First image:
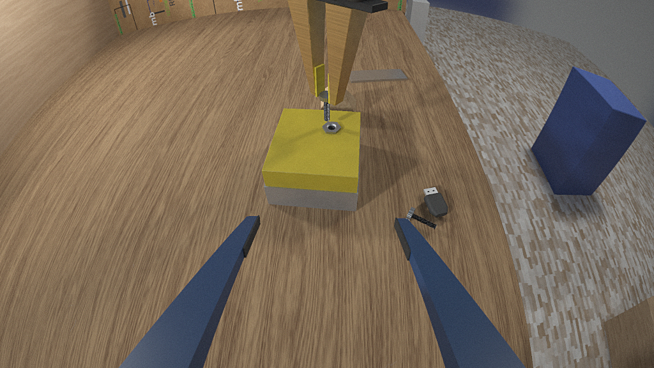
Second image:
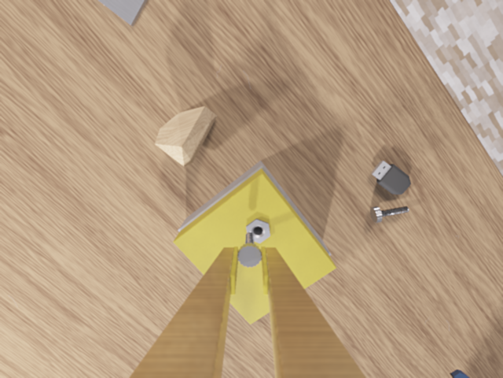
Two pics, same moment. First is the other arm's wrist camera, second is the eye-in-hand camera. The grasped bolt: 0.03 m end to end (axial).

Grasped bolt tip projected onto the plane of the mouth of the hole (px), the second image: (249, 232)
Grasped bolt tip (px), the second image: (249, 235)
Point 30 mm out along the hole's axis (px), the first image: (331, 101)
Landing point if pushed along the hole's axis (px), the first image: (327, 124)
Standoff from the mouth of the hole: 6 mm
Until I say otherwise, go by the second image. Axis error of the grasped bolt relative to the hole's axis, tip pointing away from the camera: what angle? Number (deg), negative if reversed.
0
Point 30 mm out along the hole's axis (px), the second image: (259, 251)
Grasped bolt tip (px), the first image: (326, 119)
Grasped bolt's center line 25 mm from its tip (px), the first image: (326, 98)
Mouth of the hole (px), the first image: (331, 126)
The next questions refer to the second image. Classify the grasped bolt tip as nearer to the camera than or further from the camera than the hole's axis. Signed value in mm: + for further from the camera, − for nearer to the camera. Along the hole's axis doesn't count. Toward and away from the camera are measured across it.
0
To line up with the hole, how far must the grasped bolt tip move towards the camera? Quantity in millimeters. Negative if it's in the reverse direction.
0
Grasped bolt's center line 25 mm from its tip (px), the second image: (249, 252)
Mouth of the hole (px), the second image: (258, 231)
